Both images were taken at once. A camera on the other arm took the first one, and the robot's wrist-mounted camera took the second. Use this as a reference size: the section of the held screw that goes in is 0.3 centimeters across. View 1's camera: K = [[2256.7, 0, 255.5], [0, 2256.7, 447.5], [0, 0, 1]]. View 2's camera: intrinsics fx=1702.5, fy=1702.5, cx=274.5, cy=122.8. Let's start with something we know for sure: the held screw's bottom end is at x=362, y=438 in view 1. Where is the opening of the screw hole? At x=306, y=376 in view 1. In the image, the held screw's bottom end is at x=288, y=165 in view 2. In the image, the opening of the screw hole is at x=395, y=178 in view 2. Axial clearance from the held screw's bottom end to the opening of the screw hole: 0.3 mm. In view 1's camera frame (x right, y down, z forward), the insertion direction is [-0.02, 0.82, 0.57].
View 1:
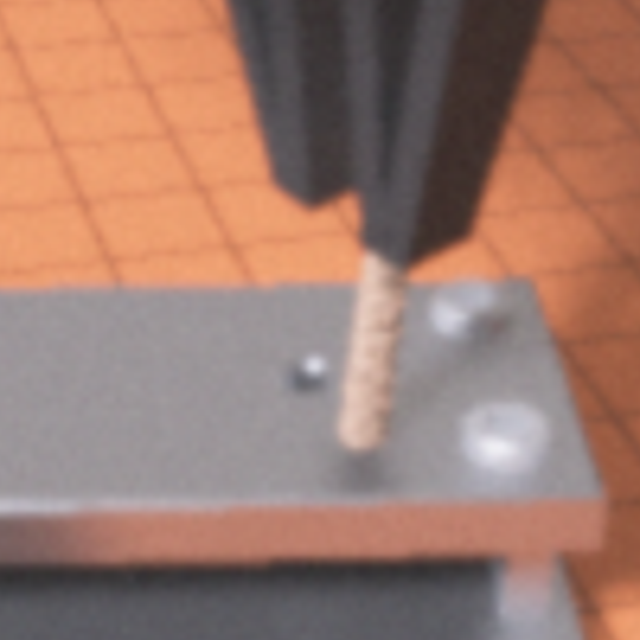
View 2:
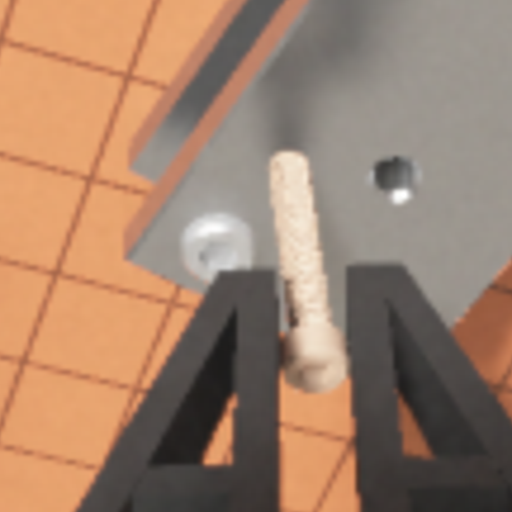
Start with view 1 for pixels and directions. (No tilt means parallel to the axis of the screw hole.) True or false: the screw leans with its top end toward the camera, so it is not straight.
False

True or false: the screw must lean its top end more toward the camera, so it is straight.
True

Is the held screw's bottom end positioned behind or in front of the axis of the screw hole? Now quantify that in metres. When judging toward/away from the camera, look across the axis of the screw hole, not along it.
in front, 0.0074 m

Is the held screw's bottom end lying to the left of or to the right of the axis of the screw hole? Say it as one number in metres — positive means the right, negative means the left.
0.0039

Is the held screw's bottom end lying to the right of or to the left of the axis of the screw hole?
right

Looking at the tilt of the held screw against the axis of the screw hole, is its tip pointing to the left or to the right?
left
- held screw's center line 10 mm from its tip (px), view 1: x=382, y=296
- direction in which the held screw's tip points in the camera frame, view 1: [-0.10, 0.88, 0.47]
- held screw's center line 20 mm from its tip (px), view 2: x=315, y=366
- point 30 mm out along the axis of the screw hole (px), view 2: x=442, y=458
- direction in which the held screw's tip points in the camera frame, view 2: [-0.09, -0.65, 0.76]
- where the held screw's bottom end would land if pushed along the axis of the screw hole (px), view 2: x=287, y=162
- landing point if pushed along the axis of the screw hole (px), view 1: x=362, y=442

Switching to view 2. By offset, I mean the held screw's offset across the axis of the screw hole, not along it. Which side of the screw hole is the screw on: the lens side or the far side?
the lens side
